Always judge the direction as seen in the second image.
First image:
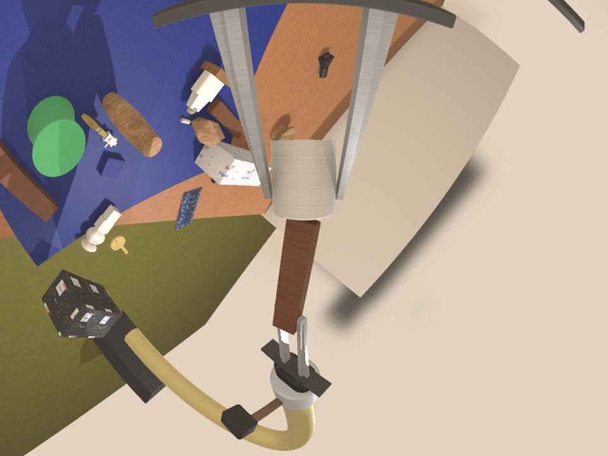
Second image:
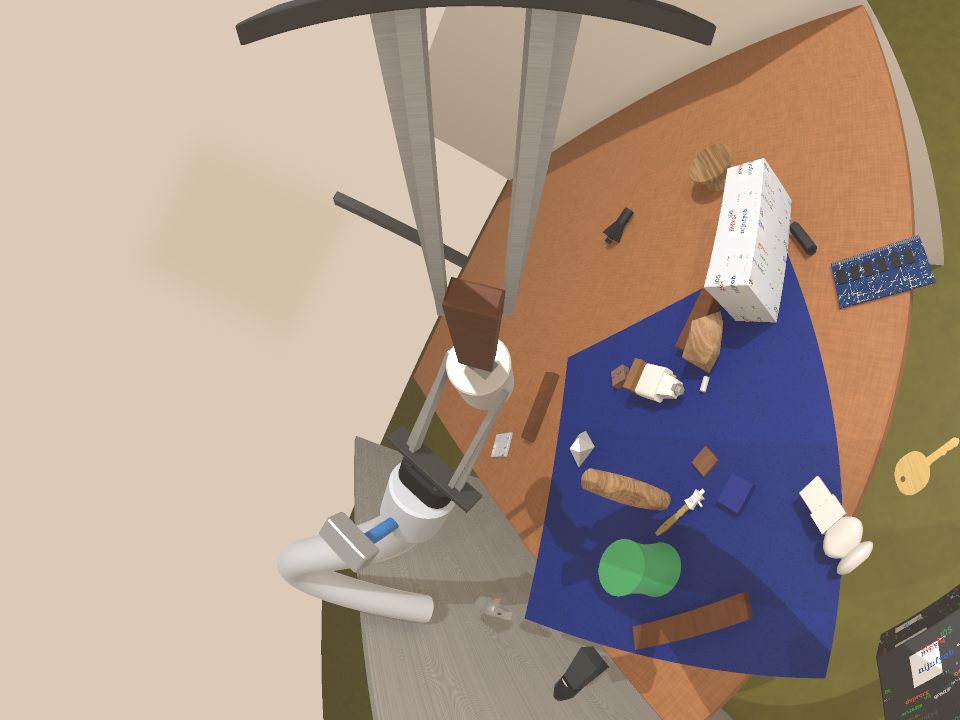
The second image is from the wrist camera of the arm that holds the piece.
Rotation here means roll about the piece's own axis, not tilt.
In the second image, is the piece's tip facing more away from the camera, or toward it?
away
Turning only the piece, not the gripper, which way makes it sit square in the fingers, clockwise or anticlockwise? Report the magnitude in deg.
16° anticlockwise
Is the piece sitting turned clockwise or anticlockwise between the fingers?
clockwise
